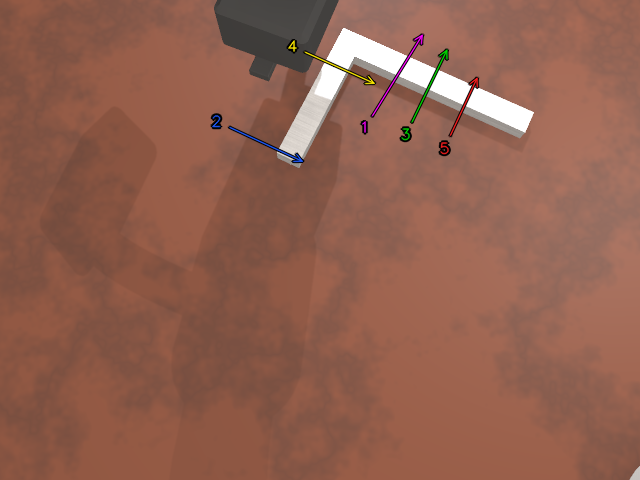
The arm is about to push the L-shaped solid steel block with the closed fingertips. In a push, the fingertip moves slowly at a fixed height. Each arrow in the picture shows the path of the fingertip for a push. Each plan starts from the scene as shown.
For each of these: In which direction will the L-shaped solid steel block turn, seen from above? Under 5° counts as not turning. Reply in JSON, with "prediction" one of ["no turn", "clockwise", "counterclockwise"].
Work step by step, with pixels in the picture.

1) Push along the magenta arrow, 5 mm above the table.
Center of mass: (388, 91)
Path: (372, 116) to (422, 35)
Looking along the push, its line passes 1 mm left of the center of mass.
That leaves almost no lever to turn it.
Answer: {"prediction": "no turn"}

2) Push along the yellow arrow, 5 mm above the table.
Center of mass: (388, 91)
Path: (304, 52) to (373, 83)
Looking along the push, its line passes 1 mm left of the center of mass.
That leaves almost no lever to turn it.
Answer: {"prediction": "no turn"}
